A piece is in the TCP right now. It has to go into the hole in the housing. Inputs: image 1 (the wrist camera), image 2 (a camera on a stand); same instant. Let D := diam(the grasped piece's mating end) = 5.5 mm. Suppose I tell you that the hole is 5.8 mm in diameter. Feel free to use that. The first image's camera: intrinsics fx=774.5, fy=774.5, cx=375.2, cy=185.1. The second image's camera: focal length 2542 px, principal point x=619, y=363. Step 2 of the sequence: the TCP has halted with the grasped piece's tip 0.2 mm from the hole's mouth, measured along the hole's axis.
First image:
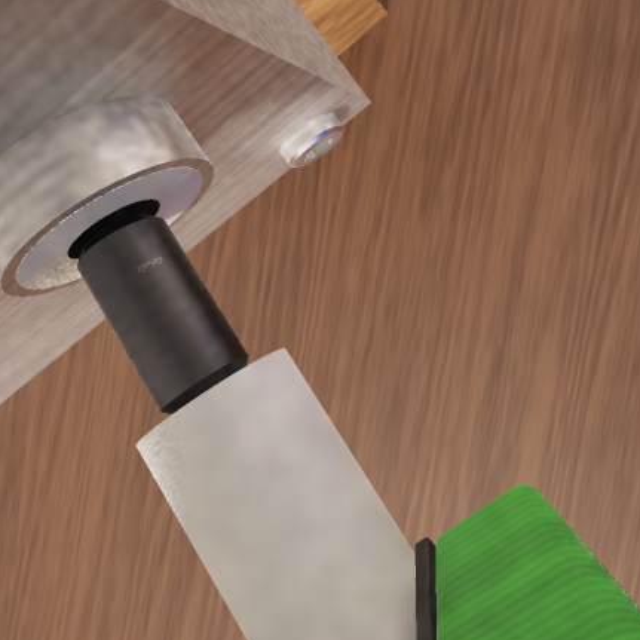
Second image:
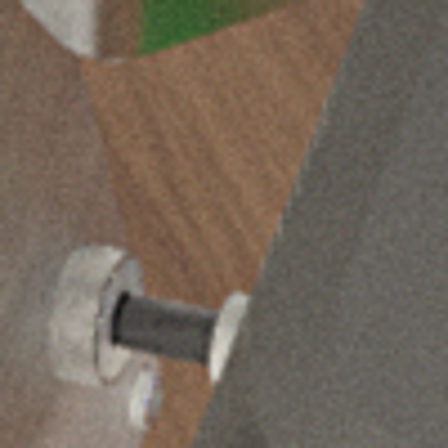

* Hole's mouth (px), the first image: x=114, y=228
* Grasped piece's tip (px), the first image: x=115, y=233
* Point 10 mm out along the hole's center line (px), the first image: x=208, y=373
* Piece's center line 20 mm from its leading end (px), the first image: x=301, y=542
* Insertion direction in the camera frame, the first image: [-0.58, -0.79, 0.17]
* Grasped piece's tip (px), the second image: x=121, y=320
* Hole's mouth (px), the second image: x=119, y=319
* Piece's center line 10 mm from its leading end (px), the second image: x=219, y=339
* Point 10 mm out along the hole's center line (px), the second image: x=218, y=337
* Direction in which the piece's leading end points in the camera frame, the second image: [-0.97, -0.18, 0.16]
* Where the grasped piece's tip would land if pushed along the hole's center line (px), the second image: x=119, y=320
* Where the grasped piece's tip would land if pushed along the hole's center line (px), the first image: x=113, y=230
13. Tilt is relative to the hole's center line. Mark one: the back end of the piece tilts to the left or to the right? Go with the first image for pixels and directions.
left
